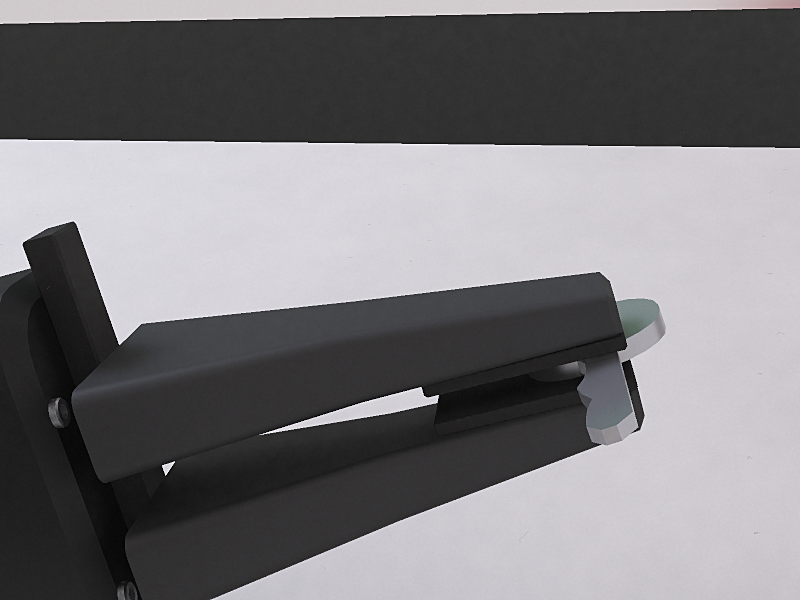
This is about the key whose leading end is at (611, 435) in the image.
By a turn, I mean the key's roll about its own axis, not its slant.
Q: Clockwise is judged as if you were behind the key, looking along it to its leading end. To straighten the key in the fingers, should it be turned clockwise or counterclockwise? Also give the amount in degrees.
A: Counterclockwise, 5.0°

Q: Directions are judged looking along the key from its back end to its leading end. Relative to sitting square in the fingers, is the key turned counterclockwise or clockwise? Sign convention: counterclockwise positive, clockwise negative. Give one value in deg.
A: -5.0

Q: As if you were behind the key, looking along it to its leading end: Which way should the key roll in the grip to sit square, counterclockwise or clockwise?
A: Counterclockwise

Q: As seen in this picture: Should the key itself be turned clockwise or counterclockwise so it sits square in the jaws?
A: Clockwise
